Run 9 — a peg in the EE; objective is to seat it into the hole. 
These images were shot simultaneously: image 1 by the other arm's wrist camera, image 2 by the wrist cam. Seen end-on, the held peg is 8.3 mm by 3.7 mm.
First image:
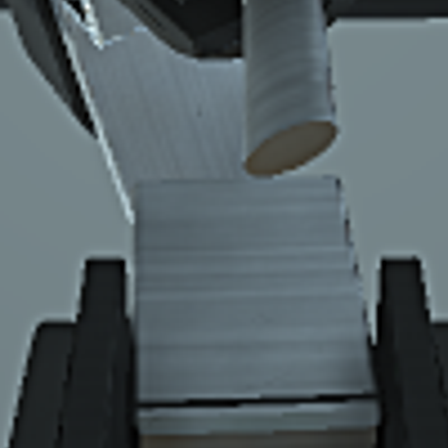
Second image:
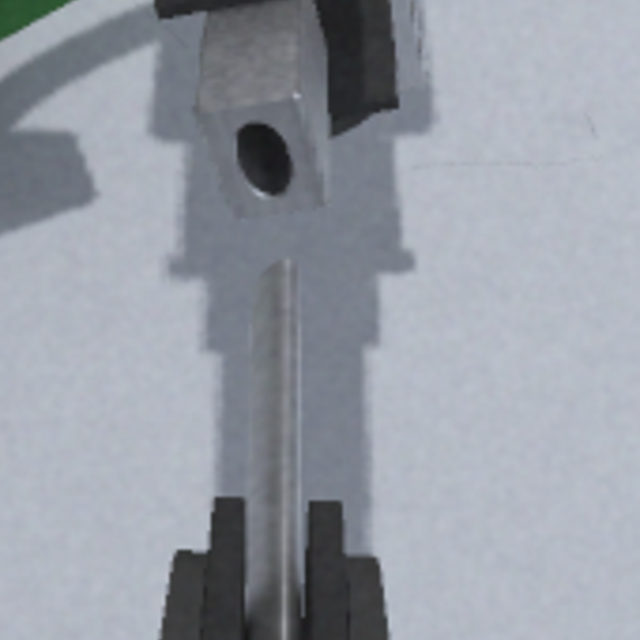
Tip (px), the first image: (290, 148)
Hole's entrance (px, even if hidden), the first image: (237, 233)
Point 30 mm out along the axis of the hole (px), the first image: (221, 40)
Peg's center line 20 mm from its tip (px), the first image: (283, 32)
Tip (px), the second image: (275, 287)
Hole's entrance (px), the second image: (264, 161)
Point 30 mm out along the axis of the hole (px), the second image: (254, 422)
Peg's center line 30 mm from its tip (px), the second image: (272, 592)
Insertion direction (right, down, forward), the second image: [0.02, -0.69, 0.73]
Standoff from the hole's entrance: 12 mm
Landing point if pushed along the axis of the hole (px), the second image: (277, 197)
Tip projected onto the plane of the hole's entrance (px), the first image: (303, 233)

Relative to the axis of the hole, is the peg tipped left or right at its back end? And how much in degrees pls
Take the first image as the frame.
Right, 2.7°

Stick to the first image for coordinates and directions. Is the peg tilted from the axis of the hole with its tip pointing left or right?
Left

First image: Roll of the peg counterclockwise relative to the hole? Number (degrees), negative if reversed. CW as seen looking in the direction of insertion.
-30.7

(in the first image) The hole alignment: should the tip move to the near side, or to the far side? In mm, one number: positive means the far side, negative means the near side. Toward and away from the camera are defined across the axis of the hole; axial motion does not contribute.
-1

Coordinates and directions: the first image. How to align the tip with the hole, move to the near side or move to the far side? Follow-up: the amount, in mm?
Near side, 1 mm
